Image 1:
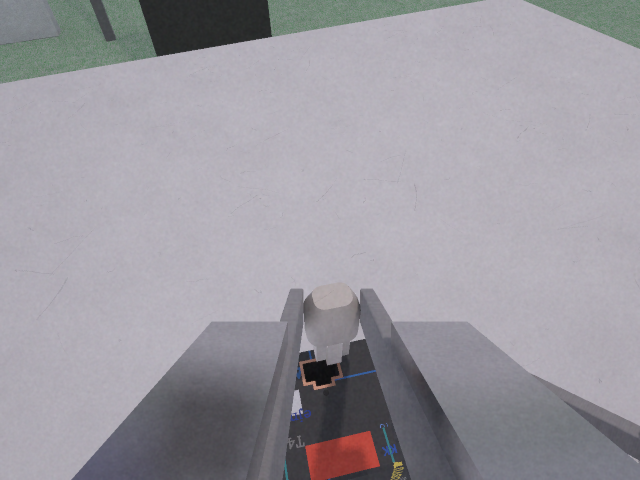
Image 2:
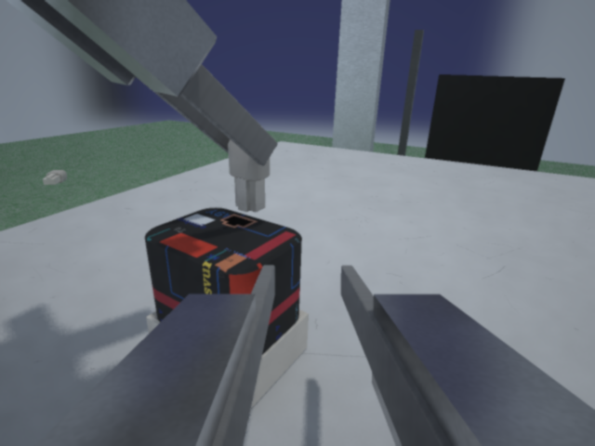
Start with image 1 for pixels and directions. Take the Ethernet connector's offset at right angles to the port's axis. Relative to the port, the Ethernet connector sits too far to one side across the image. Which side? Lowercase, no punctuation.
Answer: right

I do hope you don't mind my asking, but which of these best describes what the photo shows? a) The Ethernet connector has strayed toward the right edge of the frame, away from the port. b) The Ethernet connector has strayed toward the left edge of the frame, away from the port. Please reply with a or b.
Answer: a

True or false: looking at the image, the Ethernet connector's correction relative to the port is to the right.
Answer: False

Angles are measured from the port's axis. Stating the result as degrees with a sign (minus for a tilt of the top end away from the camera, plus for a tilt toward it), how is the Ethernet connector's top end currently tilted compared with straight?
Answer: +2°

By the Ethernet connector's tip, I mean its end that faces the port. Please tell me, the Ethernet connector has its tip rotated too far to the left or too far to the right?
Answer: Too far to the left.

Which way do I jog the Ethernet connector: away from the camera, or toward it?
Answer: toward

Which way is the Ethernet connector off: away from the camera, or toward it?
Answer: away

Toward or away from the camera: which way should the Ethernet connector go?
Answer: Toward the camera
